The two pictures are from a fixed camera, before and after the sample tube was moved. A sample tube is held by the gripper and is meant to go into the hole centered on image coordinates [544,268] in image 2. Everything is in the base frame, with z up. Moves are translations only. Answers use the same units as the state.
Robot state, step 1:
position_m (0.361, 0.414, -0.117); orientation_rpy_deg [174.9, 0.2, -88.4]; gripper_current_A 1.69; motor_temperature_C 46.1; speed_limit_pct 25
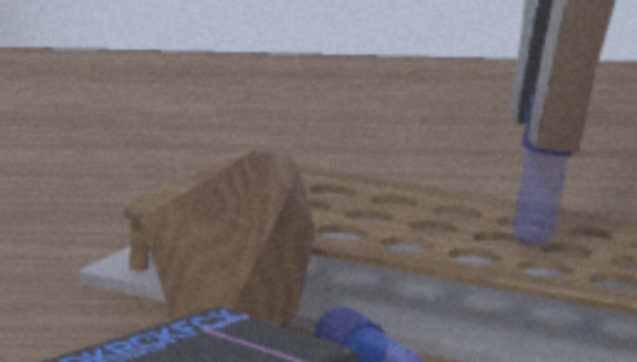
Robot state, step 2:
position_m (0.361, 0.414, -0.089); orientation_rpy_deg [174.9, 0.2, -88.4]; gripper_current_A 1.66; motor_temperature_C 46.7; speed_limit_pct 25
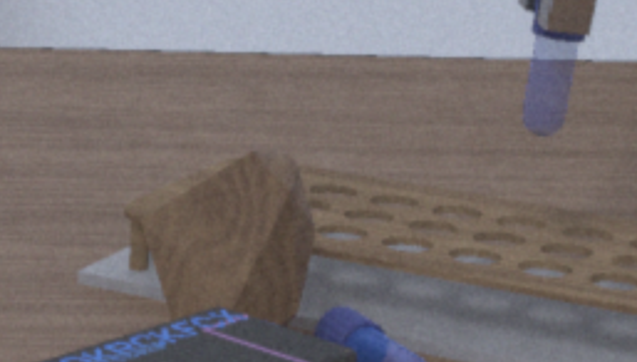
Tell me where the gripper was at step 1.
(0.361, 0.414, -0.117)
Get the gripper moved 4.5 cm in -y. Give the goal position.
(0.361, 0.369, -0.089)
